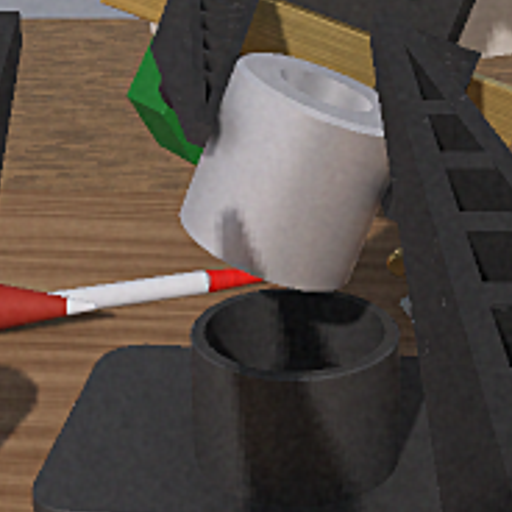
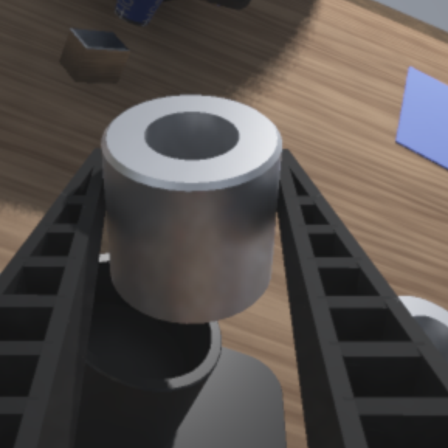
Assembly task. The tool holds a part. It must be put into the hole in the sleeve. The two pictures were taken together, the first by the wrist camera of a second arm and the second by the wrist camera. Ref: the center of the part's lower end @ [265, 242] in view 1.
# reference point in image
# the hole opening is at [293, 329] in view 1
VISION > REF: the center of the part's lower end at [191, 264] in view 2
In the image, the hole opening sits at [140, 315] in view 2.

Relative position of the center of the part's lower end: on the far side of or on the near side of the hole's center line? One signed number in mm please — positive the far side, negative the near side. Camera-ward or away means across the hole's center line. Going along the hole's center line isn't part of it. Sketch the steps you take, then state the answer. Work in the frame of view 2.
View 2: leading end at [191, 264], hole at [140, 315]
View 1: leading end at [265, 242], hole at [293, 329]
Let g be the gap along the axis, d the offset away from view 2's camera, and s the offset to the right in view 2
s ≈ 4.8 mm
In view 2 it looks 13.8 mm out along the axis: 0.74 g + 0.67 d - 0.01 s = 13.8
In view 1 it looks 15.7 mm out along the axis: 0.9 g - 0.41 d + 0.14 s = 15.7
Solving: g = 17.4 mm, d = 1.5 mm
Answer: +1.5
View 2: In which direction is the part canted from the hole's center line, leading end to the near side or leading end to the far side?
Far side
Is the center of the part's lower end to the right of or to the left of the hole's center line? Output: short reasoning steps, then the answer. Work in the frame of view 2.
Leading end at [191, 264], hole at [140, 315]
Gap along the axis ≈ 17.3 mm
Pushed straight in, it lands at [161, 321]
Its miss has a component of 21.7 px right
Scale that way ≈ 4.57 px/mm
Offset = 21.7 / 4.57 = 4.7 mm
Answer: Right
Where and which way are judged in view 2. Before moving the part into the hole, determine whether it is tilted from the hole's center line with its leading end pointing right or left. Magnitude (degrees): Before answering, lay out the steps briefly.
Leading end at [191, 264]
30 mm back along its center line: [191, 141]
If it were straight, that would be at [250, 150]
The difference has a component of 56.5 px left
At about 5.33 px/mm, that's 56.5 / 5.33 = 10.6 mm
Its top leans asin(10.6 / 30) = 21° that way, so its leading end points right
Answer: Right, 21°
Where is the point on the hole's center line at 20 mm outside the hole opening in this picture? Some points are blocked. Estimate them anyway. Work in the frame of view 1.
[291, 228]
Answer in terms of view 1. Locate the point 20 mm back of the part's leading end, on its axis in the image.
[303, 146]
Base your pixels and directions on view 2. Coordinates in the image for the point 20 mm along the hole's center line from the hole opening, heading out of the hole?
[173, 248]
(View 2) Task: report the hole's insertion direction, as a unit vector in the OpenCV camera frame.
[-0.38, 0.79, 0.48]
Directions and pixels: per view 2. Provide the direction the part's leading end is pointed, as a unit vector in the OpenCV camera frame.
[-0.01, 0.85, 0.53]
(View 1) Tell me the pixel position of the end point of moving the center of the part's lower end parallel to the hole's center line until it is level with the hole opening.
[267, 328]
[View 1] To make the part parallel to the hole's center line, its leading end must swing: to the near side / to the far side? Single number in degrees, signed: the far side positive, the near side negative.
-1
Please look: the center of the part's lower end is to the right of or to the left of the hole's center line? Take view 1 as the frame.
Left
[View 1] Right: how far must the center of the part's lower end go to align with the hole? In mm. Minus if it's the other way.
+5.0
